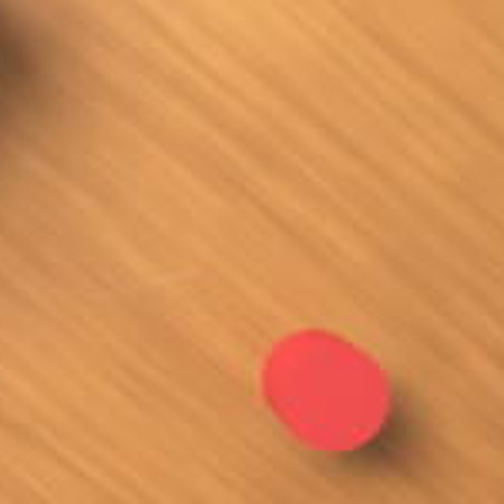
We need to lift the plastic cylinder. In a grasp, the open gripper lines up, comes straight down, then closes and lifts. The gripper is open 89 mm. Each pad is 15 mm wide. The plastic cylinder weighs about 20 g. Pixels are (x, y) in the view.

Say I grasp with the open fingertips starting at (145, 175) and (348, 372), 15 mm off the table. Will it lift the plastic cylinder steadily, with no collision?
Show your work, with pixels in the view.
Way in: a finger hits the plastic cylinder at (340, 402).
Answer: No
